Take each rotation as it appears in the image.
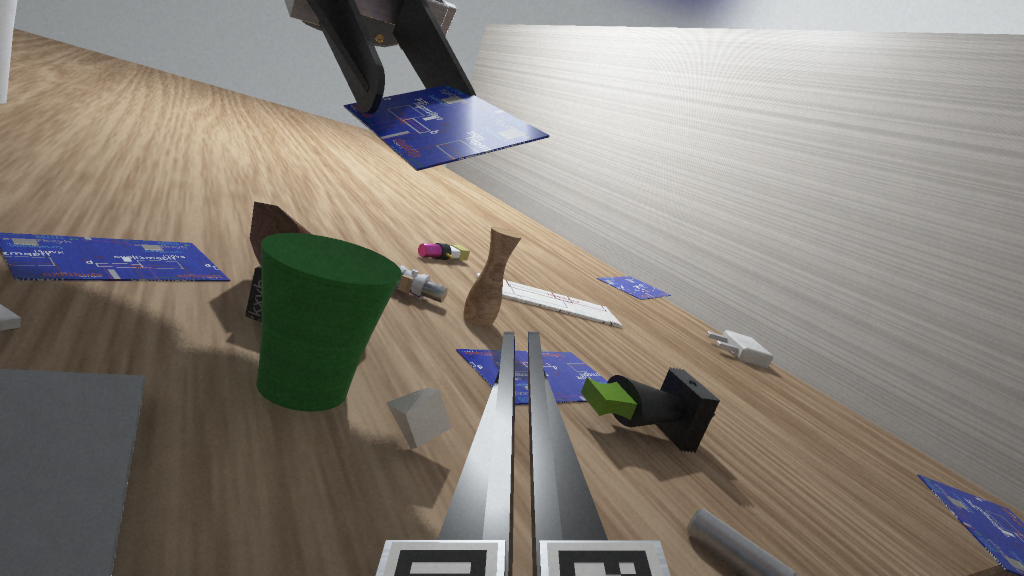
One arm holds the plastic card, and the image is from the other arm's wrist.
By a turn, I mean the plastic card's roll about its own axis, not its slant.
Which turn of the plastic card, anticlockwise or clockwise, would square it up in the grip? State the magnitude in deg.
Clockwise, 23 deg
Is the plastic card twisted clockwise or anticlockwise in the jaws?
Anticlockwise
